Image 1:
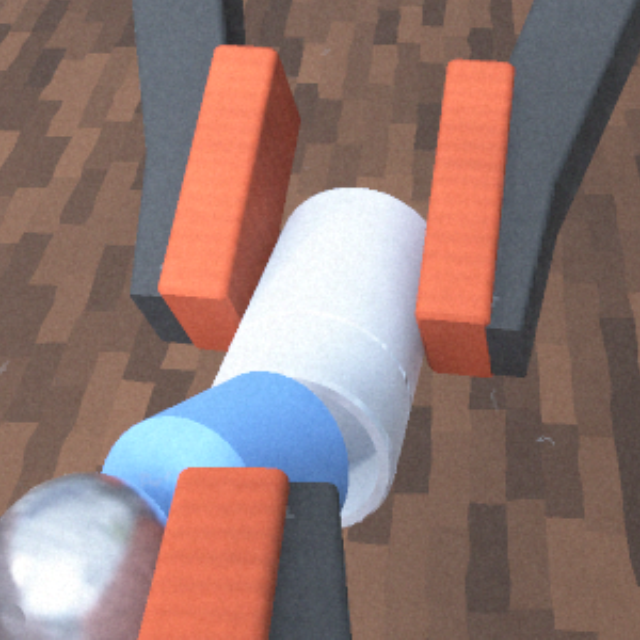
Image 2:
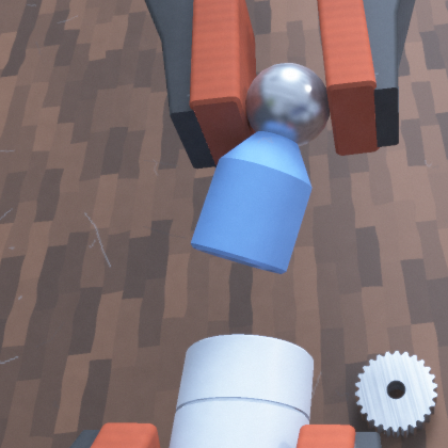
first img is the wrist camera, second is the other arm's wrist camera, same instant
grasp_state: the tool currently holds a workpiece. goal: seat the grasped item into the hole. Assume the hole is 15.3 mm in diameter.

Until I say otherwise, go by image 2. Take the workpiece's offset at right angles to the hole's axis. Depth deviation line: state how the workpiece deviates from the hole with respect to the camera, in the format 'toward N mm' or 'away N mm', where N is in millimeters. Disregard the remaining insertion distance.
toward 8.6 mm
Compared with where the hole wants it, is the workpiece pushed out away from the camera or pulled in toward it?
Pulled in
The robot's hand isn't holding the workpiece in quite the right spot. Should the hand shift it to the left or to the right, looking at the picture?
It should shift it to the right.
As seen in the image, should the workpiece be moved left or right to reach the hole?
Right
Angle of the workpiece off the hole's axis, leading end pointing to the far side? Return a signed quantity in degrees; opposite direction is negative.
+25
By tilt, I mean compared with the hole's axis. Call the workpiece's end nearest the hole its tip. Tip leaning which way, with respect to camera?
Away from the camera.
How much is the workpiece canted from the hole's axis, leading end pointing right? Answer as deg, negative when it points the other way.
-10
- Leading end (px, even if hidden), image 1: (273, 458)
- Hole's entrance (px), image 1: (293, 456)
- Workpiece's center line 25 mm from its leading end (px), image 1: (68, 585)
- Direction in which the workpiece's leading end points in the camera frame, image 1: [0.43, -0.01, 0.90]
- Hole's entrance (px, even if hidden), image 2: (251, 357)
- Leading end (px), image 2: (237, 261)
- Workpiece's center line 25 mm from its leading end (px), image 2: (290, 98)
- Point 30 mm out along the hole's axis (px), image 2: (272, 183)
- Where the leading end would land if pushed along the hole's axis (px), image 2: (227, 332)
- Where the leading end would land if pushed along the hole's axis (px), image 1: (304, 372)
